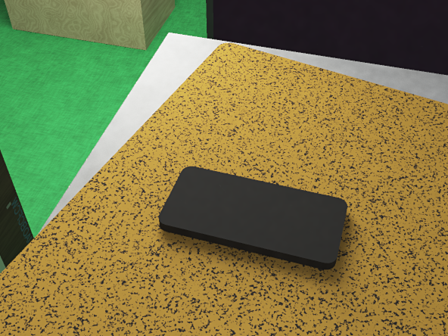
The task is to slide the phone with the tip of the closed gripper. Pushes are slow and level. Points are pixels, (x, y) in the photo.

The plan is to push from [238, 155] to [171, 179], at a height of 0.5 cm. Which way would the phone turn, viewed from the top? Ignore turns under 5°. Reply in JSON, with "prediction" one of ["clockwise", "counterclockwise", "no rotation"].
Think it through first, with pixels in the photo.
In the photo, it goes mostly left.
The center of mass is at [254, 214].
The push's line passes above the center of mass.
Pushing left, above the center of mass, turns it counterclockwise.
Answer: {"prediction": "counterclockwise"}
